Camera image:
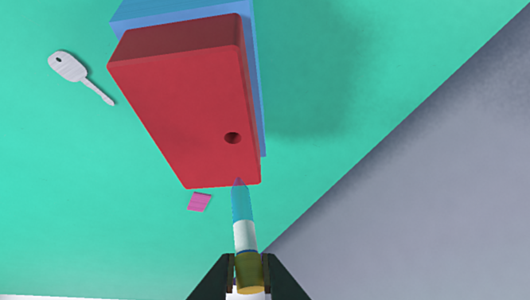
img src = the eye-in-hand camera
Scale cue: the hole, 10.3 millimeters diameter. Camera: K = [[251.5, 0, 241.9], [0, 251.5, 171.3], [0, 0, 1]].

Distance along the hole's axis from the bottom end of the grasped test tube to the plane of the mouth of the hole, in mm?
24 mm
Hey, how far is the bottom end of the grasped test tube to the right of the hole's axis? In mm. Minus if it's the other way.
4
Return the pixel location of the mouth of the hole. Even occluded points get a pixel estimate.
(232, 138)
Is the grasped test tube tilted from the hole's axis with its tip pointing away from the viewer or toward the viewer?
Away
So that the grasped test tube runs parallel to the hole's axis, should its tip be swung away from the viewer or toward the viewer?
Toward
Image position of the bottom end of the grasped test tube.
(238, 178)
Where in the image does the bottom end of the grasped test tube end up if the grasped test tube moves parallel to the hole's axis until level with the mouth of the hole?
(239, 144)
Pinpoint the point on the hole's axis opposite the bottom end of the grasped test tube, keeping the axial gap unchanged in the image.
(231, 172)
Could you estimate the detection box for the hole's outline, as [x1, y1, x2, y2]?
[224, 131, 241, 144]
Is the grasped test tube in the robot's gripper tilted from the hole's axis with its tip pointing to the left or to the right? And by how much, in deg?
Left, 6.2 degrees
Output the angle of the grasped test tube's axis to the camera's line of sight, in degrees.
52.0 degrees
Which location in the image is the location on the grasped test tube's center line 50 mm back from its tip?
(249, 272)
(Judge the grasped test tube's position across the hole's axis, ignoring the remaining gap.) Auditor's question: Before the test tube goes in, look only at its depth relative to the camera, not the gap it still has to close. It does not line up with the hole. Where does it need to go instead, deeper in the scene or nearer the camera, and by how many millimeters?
Nearer the camera, 6 mm
